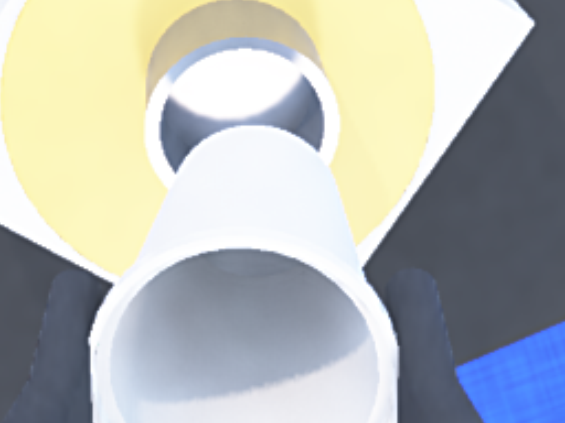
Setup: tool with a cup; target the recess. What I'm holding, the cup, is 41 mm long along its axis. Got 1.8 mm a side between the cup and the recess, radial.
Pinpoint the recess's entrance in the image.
[242, 128]
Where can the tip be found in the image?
[254, 203]
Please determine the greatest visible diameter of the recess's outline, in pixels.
167 px
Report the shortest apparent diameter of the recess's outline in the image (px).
153 px
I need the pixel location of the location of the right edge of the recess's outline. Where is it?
[324, 113]
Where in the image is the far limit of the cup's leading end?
[267, 278]
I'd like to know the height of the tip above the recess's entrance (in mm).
25.3 mm
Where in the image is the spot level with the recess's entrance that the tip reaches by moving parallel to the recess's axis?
[241, 125]
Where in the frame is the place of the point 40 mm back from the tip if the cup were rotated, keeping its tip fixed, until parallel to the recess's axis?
[285, 385]
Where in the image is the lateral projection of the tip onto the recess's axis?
[255, 205]
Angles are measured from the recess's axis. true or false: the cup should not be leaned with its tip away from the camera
true
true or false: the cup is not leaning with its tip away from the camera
false
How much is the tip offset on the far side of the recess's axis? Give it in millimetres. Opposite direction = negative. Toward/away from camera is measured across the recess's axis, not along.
-0.4
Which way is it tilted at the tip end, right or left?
right
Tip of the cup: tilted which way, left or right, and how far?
6° to the right
